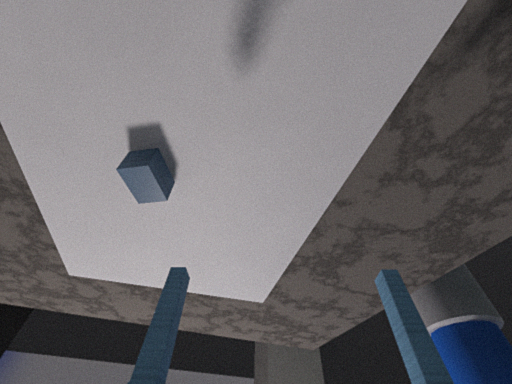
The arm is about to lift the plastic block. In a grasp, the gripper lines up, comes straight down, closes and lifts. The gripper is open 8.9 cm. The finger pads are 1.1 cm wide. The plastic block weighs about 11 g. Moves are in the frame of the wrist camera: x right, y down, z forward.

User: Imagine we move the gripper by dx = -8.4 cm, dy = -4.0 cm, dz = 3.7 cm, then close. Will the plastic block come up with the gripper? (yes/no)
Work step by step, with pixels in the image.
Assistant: Open fingertips: (69, 189) and (211, 189)
Their height above the table: 2.6 cm
Way in: clear.
Between the pads: nothing. They close 0.6 cm short of it.
Answer: no

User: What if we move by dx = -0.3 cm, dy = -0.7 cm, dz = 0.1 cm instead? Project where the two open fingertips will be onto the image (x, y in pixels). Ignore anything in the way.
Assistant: (182, 257) and (369, 259)

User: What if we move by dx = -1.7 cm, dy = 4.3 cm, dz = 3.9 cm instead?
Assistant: (177, 320) and (319, 323)

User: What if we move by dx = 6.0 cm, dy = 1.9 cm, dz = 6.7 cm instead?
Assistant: (293, 269) and (413, 270)

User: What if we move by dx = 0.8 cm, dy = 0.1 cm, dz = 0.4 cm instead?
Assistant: (206, 272) and (390, 275)

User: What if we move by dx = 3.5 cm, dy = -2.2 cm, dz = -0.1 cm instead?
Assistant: (262, 227) and (454, 228)

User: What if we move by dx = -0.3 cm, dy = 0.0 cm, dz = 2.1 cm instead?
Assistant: (193, 260) and (354, 262)

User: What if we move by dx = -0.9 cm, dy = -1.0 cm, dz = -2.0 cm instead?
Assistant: (150, 265) and (379, 267)

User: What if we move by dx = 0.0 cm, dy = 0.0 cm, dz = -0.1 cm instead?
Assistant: (187, 274) and (379, 276)
